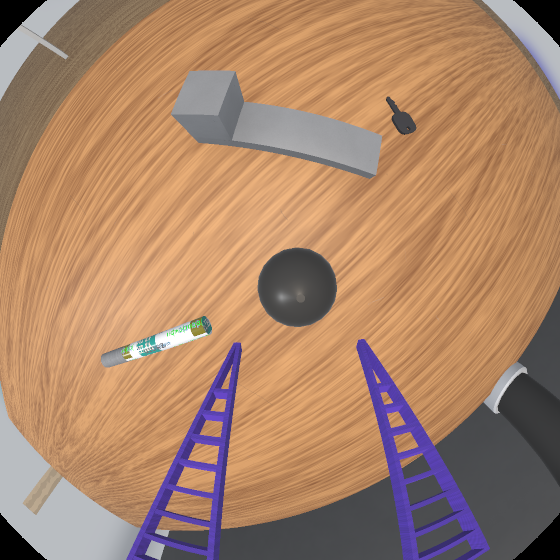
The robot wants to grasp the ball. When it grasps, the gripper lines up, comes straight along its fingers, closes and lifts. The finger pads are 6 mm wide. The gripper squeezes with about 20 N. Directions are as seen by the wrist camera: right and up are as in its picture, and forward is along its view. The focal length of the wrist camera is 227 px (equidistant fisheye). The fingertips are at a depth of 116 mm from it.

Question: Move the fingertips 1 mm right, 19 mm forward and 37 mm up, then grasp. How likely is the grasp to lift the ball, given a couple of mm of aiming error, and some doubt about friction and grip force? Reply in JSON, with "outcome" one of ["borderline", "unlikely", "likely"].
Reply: {"outcome": "borderline"}
